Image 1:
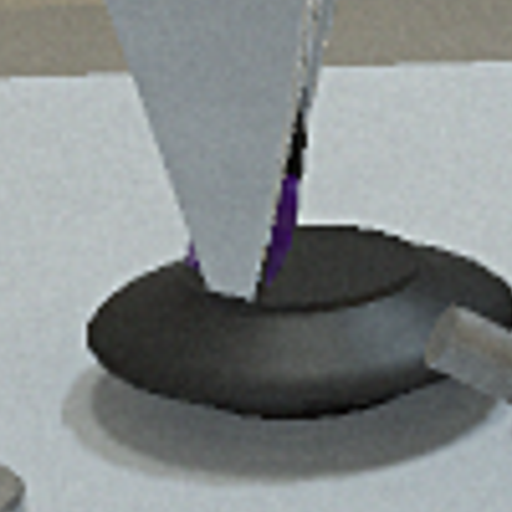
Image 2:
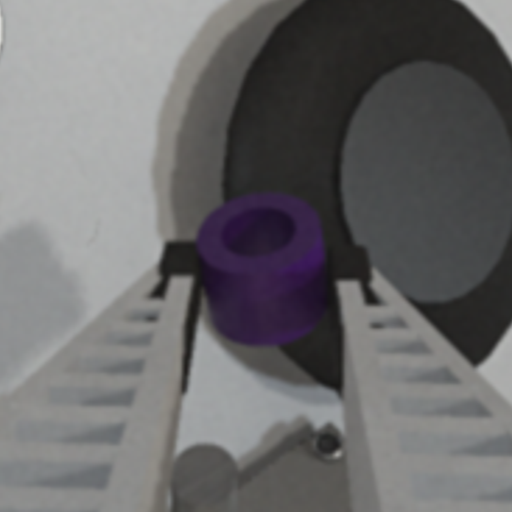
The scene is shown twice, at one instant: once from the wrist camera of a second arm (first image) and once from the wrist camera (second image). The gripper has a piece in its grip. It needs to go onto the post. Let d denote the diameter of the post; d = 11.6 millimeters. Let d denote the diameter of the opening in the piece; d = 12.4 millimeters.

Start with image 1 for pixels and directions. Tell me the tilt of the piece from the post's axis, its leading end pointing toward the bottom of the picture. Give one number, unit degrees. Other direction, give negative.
-9

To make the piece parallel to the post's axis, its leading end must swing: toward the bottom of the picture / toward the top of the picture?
Down

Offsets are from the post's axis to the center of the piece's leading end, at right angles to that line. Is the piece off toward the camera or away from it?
away

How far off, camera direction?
12.1 mm too far from the camera.
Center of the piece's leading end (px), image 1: x=280, y=232
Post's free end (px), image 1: x=441, y=335
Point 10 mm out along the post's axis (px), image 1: x=391, y=311
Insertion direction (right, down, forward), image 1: [0.88, 0.42, 0.24]
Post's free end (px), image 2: x=204, y=473
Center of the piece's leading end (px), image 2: x=268, y=302
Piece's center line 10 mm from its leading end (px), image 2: x=261, y=252
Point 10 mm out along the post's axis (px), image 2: x=204, y=431
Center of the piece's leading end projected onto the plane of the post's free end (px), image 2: x=265, y=435
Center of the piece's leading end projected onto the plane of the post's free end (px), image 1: x=432, y=306

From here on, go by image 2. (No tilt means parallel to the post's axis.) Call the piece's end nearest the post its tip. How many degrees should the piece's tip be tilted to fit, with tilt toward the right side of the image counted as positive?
-8°

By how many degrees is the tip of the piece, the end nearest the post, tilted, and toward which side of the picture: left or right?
8° to the right

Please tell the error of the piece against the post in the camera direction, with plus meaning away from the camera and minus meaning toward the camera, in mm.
+7.2 mm

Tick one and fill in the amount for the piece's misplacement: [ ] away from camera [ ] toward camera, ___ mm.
Away from camera, 7.2 mm
